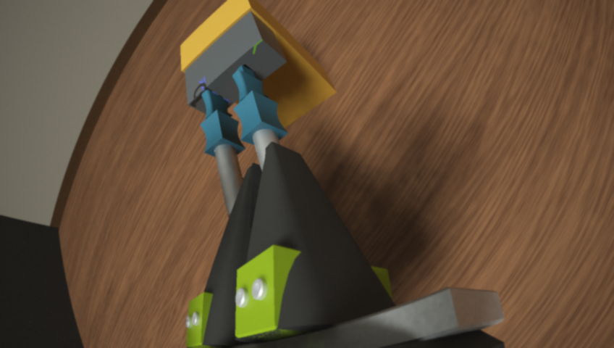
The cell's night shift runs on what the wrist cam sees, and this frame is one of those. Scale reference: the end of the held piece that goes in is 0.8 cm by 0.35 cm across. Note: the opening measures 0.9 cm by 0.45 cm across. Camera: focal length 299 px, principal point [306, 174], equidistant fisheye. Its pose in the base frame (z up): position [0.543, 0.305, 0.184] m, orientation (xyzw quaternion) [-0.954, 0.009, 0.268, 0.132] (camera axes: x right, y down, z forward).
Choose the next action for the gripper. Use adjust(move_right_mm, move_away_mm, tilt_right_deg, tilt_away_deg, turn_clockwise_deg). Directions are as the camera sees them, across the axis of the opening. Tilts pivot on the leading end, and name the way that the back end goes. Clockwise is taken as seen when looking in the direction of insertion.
adjust(0.8, 3.9, 0, 0, 7)
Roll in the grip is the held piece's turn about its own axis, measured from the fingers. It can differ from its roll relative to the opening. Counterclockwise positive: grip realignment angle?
+12.2°
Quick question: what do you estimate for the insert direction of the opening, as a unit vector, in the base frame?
[-0.42, 0.91, 0.00]
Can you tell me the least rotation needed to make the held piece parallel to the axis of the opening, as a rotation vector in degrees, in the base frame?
[0, 0, 0]
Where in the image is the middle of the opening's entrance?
[247, 71]
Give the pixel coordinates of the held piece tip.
[245, 70]
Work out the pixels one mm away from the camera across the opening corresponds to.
1.4
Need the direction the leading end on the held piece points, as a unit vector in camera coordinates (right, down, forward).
[-0.31, -0.84, 0.44]
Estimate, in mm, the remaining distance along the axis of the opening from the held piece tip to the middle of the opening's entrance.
3.1 mm
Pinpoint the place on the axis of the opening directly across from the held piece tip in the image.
[248, 75]
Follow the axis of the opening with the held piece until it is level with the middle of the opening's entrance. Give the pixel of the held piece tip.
[244, 66]
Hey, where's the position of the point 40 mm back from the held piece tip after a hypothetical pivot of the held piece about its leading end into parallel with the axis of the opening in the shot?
[263, 130]
